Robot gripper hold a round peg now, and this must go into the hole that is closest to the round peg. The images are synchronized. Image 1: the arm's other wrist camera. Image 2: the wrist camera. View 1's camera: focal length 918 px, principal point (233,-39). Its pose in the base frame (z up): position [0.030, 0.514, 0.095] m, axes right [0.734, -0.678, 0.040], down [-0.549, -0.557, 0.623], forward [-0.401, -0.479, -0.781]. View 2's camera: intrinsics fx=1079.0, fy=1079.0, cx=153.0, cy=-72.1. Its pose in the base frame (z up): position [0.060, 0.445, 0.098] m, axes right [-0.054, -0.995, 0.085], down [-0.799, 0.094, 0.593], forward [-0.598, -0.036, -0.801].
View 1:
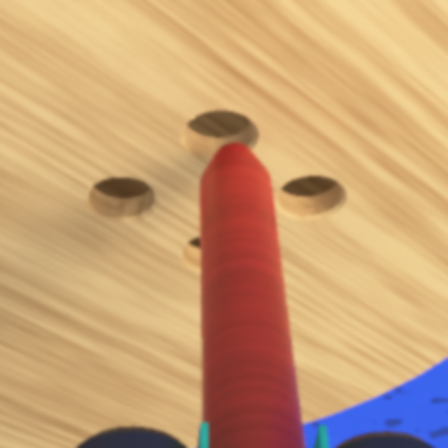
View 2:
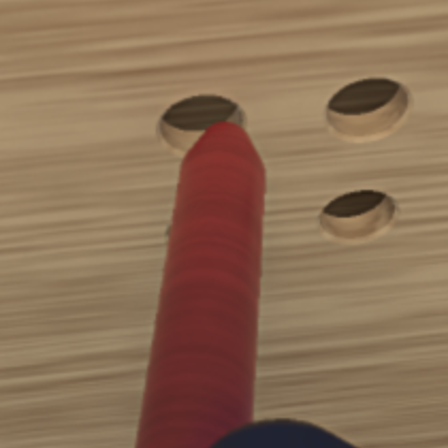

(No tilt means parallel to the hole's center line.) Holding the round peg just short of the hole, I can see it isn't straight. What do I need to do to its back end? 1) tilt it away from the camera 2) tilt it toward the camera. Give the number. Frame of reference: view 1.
1
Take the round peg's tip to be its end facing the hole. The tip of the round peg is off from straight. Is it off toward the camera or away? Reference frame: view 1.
away
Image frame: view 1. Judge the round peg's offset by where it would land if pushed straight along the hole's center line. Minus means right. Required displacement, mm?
1.9 mm
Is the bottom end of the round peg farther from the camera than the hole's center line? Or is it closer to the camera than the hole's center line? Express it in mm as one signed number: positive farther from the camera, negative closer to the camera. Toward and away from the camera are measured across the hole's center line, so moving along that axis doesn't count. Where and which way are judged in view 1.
1.8
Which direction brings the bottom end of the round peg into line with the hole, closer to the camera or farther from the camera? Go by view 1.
closer
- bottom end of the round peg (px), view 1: (233,159)
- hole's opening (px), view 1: (219,136)
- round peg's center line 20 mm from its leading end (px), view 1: (240,253)
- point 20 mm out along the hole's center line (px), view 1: (223,256)
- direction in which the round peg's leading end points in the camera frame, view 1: [-0.04, -0.39, 0.92]
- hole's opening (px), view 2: (202,127)
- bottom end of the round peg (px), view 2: (226,141)
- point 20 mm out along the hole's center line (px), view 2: (224,263)
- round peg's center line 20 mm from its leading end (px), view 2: (213,258)
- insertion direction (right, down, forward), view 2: [-0.08, -0.59, 0.80]
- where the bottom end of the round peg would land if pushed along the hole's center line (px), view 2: (223,124)
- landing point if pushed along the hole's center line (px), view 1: (233,144)
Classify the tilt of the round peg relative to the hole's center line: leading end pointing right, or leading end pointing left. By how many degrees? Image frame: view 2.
10.4° right
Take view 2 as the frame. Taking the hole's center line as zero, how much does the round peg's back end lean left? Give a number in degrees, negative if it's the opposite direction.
10.4
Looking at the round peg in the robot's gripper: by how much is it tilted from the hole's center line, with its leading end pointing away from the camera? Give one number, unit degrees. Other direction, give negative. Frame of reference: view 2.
12.0
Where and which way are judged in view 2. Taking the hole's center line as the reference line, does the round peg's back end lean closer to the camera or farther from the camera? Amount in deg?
12.0° closer
